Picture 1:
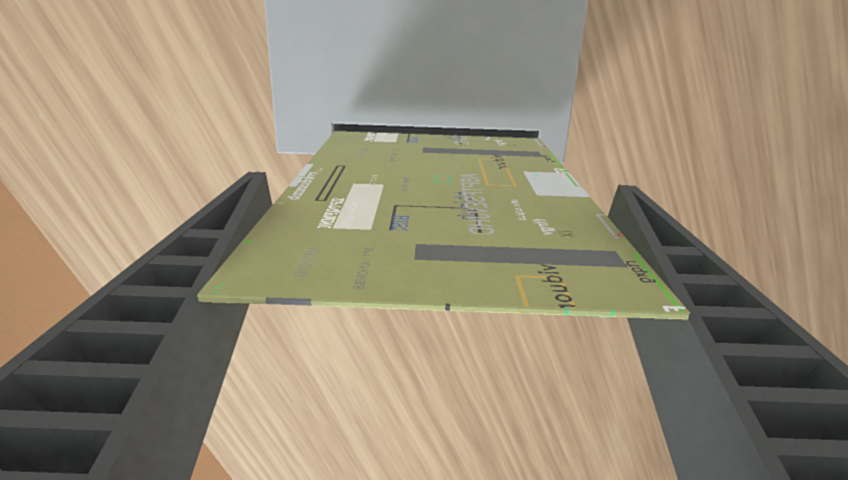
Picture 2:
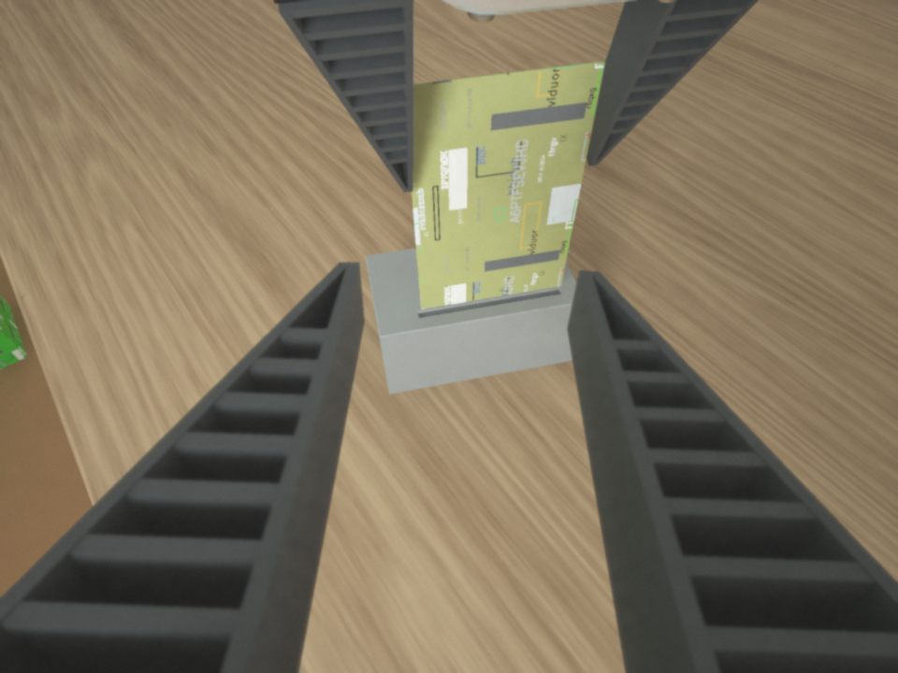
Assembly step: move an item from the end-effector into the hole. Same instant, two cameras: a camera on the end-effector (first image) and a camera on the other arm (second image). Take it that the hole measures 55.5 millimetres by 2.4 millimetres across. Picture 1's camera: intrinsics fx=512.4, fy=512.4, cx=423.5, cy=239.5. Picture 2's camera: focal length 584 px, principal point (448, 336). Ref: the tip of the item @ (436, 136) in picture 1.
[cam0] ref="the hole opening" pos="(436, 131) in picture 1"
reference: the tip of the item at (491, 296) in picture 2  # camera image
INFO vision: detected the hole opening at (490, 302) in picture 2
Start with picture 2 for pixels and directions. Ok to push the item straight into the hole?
Yes. It's lined up and straight, so push it straight in.
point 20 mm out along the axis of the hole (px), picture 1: (436, 149)
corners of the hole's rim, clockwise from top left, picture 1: (333, 123), (539, 131), (538, 139), (333, 132)
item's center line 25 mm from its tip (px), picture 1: (437, 161)
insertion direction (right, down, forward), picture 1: [0.02, -0.40, 0.92]
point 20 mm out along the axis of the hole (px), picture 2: (492, 264)
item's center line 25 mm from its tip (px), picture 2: (495, 247)
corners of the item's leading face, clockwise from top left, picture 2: (424, 307), (556, 285), (557, 286), (424, 309)
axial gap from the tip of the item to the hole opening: 0.4 cm
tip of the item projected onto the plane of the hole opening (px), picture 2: (491, 303)
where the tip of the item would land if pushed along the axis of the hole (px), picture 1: (436, 133)

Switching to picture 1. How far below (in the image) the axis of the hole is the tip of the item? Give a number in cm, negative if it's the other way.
0.0
